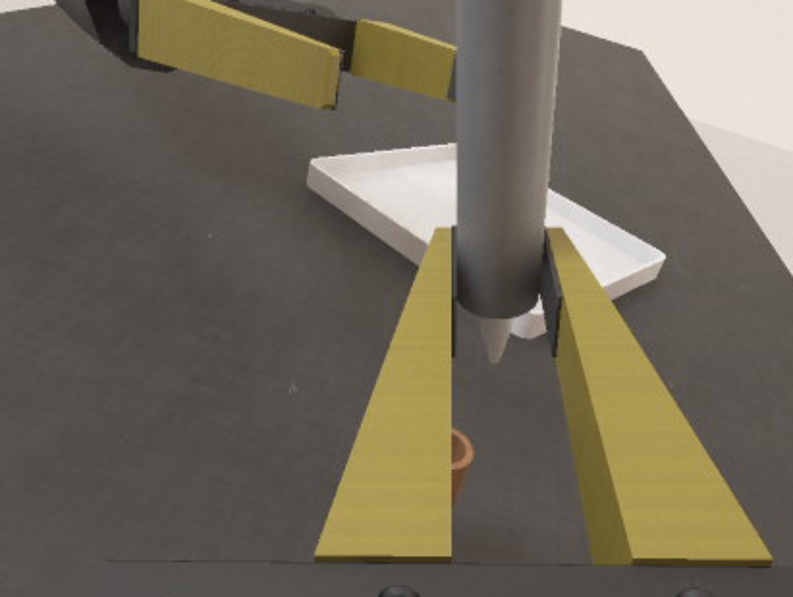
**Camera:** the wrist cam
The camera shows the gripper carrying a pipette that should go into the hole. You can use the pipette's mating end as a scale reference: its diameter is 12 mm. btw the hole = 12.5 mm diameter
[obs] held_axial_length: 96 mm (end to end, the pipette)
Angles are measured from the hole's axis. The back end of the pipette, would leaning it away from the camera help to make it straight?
Yes

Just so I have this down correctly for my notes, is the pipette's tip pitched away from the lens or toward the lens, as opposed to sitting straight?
Away

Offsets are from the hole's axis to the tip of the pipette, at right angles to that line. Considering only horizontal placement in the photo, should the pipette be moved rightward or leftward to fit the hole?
It should be moved leftward.

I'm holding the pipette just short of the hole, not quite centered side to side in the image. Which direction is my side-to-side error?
Rightward.

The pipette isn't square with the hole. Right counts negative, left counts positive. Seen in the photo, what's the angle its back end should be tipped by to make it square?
-14.4°
